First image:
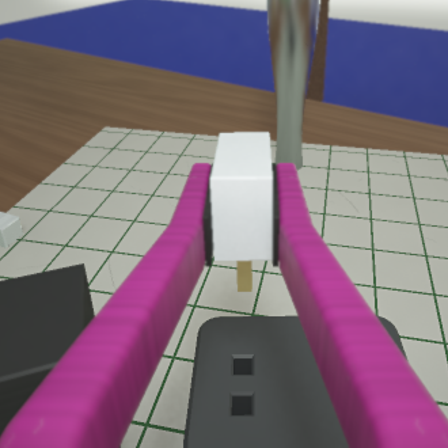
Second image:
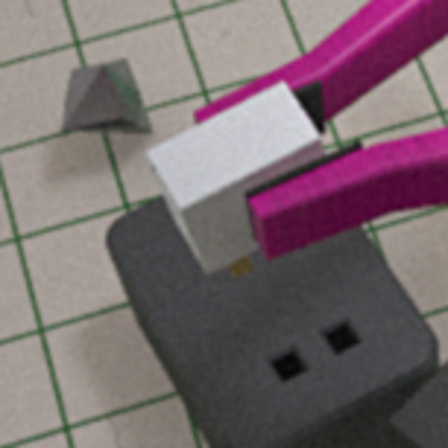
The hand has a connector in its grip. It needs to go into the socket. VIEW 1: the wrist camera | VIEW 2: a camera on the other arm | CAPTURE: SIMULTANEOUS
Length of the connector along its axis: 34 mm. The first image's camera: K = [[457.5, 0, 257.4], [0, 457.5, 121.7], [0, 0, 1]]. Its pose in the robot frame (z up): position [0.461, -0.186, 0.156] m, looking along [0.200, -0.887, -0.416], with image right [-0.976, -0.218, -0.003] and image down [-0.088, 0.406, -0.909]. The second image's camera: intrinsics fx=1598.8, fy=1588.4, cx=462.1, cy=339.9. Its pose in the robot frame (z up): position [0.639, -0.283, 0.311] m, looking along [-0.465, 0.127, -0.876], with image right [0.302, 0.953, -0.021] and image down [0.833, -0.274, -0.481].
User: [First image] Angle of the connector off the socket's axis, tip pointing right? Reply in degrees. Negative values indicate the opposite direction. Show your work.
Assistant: Tip at (245, 270)
30 mm back along its center line: (243, 167)
If it were straight, that would be at (243, 171)
The difference has a component of 0.3 px left
At about 4.24 px/mm, that's 0.3 / 4.24 = 0.1 mm
Its top leans asin(0.1 / 30) = 0° that way
Answer: 0
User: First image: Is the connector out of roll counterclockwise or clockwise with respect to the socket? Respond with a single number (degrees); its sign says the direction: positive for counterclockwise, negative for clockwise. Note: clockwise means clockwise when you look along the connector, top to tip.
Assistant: -1
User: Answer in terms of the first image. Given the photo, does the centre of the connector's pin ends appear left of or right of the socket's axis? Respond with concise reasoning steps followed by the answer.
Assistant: Tip at (245, 270), socket at (242, 383)
Gap along the axis ≈ 38.6 mm
Pushed straight in, it lands at (247, 371)
Its miss has a component of 5.4 px right
Scale that way ≈ 3.42 px/mm
Offset = 5.4 / 3.42 = 1.6 mm
Answer: right
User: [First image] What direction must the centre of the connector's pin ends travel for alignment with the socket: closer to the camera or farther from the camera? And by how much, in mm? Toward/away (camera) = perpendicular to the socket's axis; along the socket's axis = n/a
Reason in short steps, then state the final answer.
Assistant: The first image: tip at (245, 270), socket at (242, 383)
The second image: tip at (270, 250), socket at (314, 350)
Let g be the gap along the axis, d the offset away from the first image's camera, and s the offset to the right in the first image
s ≈ 1.6 mm
In the first image it looks 25.5 mm out along the axis: 0.58 g + 0.81 d - 0.01 s = 25.5
In the second image it looks 19.0 mm out along the axis: 0.49 g - 0.29 d + 0.82 s = 19.0
Solving: g = 38.4 mm, d = 4.0 mm
Answer: closer, 4.0 mm
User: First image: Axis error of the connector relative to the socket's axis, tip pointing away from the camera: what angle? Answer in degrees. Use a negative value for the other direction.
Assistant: -3
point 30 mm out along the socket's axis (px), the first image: (240, 306)
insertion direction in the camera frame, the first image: [0.00, 0.91, 0.42]
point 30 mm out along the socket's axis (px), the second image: (297, 272)
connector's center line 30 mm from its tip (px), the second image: (236, 157)
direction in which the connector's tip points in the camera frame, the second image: [0.07, 0.45, 0.89]
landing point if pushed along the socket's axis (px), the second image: (295, 353)
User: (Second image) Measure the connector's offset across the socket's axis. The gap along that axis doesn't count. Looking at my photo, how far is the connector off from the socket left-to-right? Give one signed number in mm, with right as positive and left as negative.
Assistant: -4.0 mm
